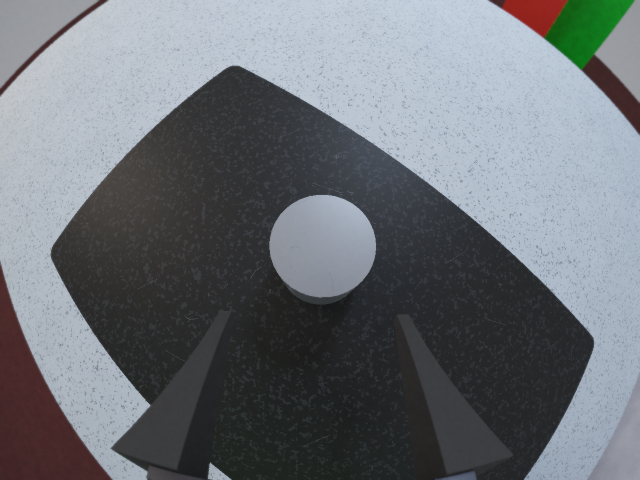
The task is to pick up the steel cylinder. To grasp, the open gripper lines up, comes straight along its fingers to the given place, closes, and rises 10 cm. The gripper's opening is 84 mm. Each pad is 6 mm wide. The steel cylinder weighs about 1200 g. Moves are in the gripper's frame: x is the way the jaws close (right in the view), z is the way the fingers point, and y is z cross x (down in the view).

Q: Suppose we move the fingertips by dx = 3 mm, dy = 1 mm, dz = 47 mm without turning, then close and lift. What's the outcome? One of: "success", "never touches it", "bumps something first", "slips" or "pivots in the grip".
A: success

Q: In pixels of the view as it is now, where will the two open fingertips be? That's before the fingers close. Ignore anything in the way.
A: (253, 261) and (384, 263)

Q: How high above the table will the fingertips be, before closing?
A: 30 mm
